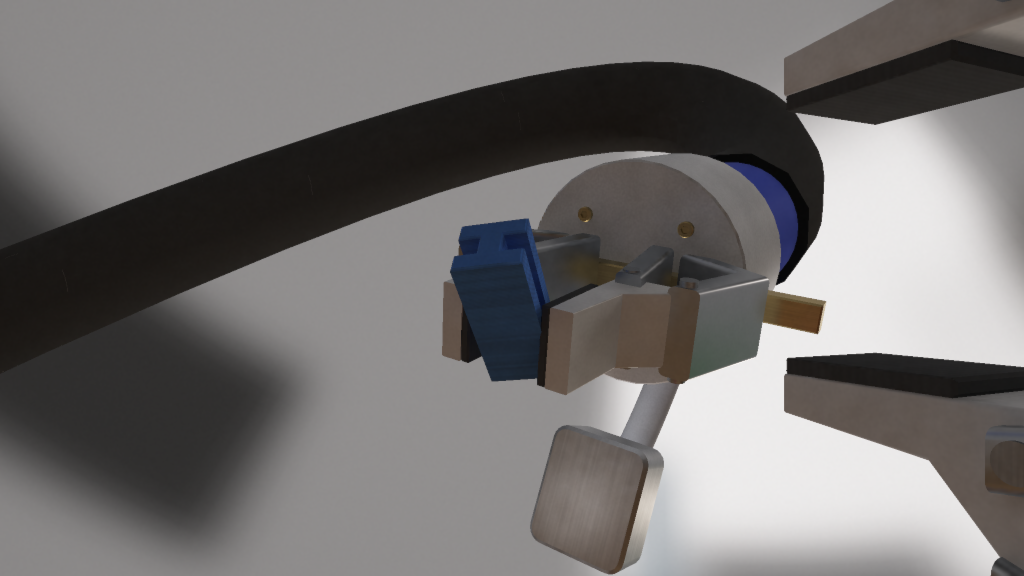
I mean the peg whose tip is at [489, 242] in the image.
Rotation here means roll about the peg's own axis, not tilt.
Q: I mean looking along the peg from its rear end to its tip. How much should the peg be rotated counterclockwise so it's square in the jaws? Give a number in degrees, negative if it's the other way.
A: +25

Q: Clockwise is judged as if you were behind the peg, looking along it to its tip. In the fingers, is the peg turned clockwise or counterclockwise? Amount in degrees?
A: 25° clockwise
